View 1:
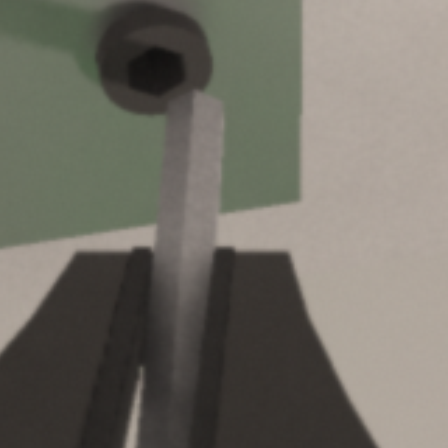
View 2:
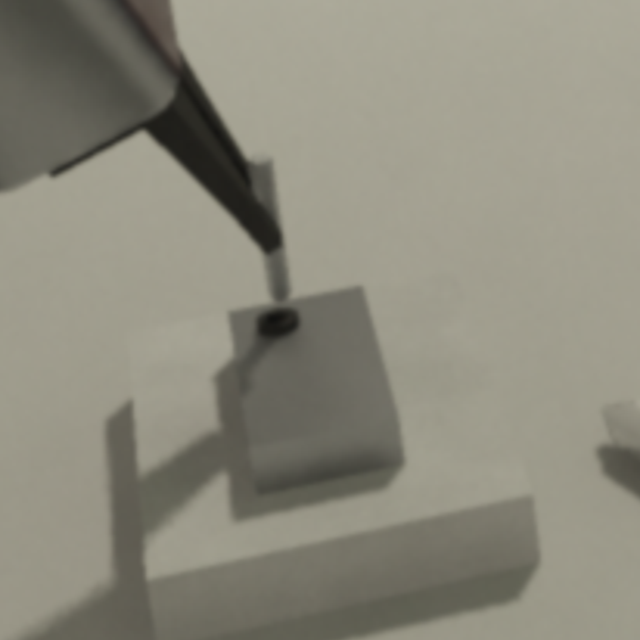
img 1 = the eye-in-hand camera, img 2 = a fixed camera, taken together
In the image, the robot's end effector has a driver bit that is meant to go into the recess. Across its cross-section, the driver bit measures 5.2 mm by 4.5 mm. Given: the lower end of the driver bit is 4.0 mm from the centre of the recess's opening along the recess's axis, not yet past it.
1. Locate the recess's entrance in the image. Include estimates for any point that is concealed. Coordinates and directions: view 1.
[157, 71]

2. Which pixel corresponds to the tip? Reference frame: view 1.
[196, 111]

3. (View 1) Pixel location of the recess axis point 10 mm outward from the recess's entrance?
[176, 149]

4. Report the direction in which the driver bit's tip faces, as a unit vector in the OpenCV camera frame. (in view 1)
[-0.01, -0.70, 0.72]

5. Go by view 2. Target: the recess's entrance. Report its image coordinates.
[277, 317]

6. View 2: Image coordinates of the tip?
[280, 295]

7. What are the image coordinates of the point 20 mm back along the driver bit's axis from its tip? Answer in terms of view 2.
[270, 226]

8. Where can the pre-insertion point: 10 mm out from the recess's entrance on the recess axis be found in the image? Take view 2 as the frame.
[271, 277]

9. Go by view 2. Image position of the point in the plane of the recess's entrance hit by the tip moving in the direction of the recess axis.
[282, 311]

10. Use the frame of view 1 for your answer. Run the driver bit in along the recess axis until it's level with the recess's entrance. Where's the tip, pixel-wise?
[188, 81]

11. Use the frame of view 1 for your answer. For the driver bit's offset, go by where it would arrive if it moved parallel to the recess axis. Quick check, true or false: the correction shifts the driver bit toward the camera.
True

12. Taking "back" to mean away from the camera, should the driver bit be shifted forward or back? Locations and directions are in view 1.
forward

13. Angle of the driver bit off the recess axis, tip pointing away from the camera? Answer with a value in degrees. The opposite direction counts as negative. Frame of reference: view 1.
+2

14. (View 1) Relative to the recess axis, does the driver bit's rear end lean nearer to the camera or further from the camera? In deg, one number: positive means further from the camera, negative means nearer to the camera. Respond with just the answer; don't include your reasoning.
-2

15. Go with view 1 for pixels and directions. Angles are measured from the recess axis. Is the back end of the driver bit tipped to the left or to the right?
left

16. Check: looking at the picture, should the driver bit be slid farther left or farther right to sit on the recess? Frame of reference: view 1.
Farther left

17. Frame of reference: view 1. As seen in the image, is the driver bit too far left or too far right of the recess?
Too far right

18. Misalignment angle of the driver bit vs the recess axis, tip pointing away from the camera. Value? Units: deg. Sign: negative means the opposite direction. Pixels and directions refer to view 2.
+13
